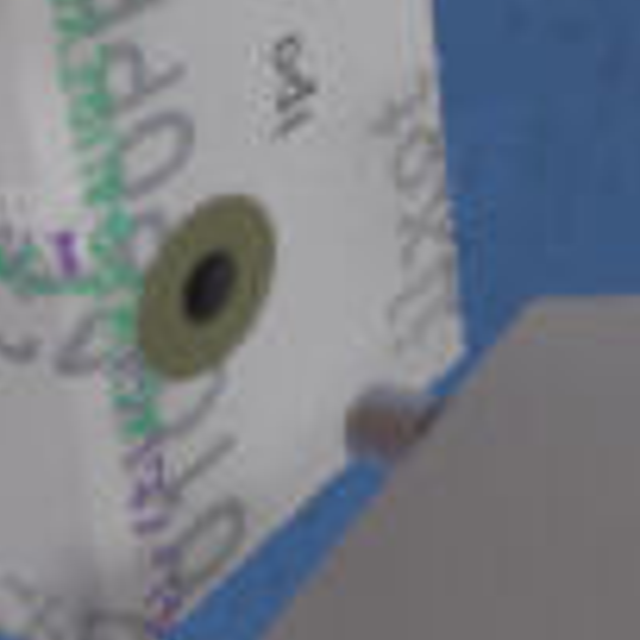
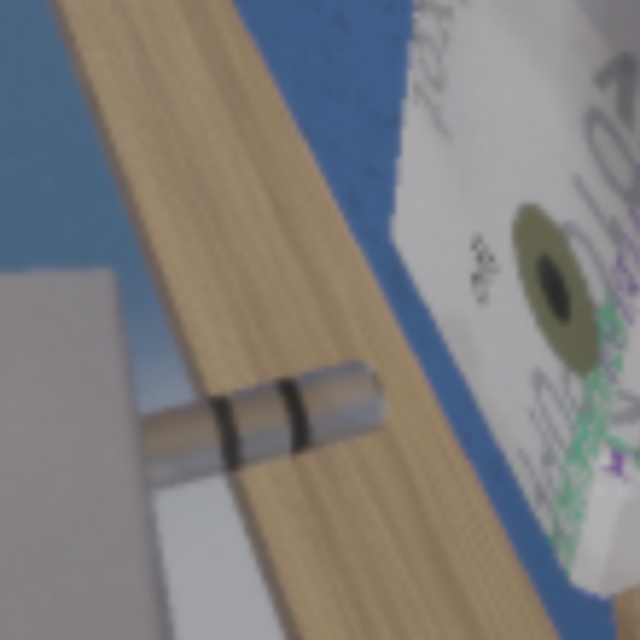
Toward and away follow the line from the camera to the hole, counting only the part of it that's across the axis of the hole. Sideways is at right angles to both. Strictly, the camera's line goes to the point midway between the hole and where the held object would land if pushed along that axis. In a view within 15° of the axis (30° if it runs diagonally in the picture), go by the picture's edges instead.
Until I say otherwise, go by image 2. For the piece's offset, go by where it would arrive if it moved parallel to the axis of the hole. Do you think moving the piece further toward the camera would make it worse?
Yes
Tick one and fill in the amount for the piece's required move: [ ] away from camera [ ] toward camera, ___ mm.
Away from camera, 3.4 mm
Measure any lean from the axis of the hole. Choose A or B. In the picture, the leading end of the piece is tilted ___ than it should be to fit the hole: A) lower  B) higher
A
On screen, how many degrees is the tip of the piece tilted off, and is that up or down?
3°, down
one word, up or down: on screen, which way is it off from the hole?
down
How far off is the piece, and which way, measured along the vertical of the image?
2.1 mm toward the bottom
